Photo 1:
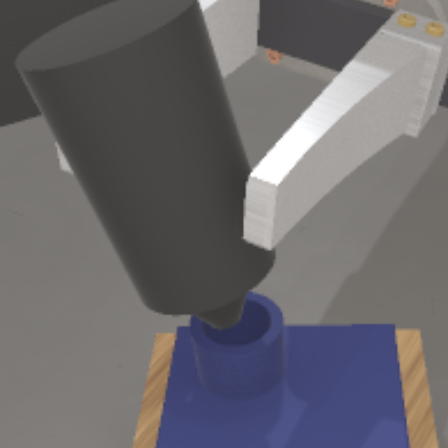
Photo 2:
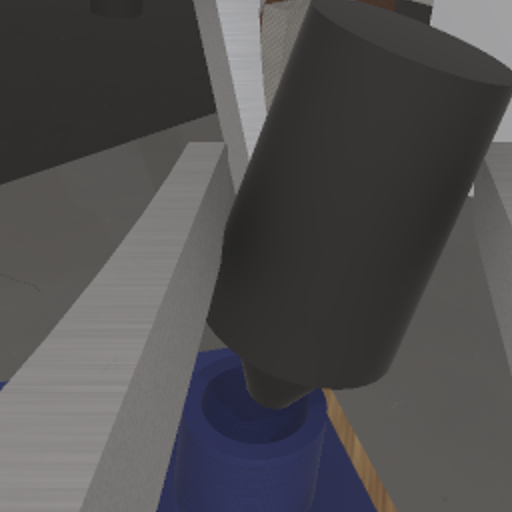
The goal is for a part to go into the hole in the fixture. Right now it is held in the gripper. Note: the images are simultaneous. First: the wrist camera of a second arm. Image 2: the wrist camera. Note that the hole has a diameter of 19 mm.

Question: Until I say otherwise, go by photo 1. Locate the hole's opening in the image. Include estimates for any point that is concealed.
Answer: [236, 321]

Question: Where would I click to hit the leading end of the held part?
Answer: [226, 318]

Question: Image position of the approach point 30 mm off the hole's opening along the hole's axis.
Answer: [223, 221]

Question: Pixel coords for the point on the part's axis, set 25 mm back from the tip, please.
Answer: [192, 236]

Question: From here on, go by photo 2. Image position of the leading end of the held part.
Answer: [269, 391]

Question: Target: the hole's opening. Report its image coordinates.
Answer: [255, 402]

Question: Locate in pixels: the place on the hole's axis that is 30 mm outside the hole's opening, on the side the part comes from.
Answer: [275, 251]

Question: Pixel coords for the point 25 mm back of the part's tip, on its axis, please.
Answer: [319, 271]

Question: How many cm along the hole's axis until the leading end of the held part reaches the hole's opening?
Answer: 0.1 cm

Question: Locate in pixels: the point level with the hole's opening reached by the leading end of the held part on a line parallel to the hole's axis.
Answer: [268, 398]

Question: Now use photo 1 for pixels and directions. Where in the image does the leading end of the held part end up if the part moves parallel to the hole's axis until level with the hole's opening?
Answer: [226, 322]

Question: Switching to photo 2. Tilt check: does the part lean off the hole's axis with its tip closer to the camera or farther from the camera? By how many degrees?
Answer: 3° closer

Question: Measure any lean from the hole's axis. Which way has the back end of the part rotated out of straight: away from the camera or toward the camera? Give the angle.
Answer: Away from the camera, 3°

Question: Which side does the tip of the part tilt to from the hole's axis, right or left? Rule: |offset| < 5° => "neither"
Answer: Left

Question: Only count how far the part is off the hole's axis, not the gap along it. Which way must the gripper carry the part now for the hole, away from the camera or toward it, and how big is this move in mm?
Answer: Toward the camera, 1 mm.

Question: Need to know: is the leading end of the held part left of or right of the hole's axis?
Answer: Right
